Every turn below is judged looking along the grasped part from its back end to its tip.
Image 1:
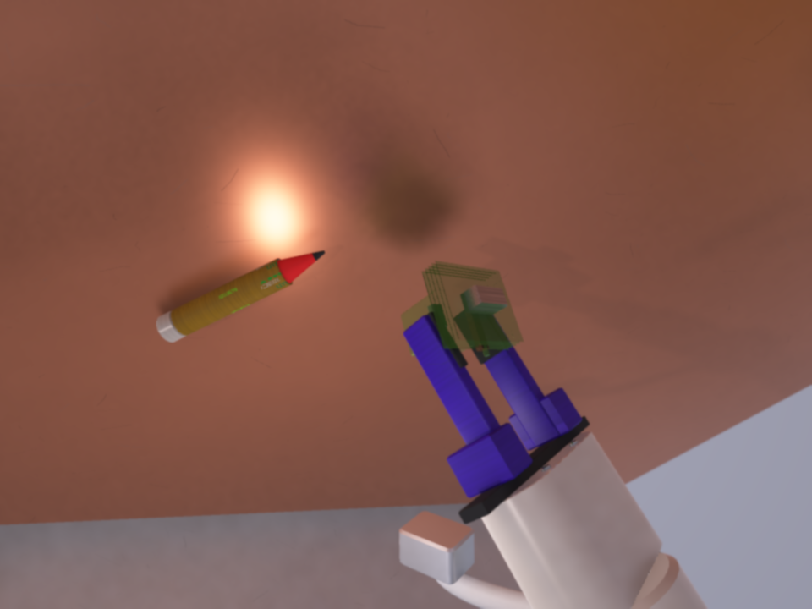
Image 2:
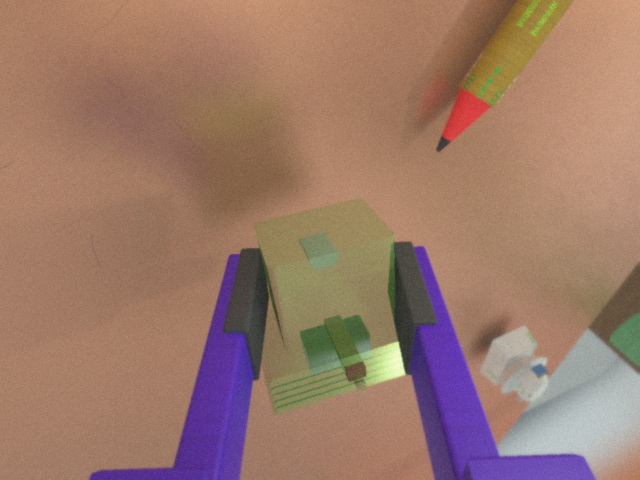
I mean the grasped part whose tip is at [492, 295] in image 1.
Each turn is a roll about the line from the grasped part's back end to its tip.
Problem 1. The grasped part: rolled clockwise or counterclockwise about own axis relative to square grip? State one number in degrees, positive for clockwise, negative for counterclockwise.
-15
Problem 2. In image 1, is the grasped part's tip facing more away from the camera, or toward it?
Toward
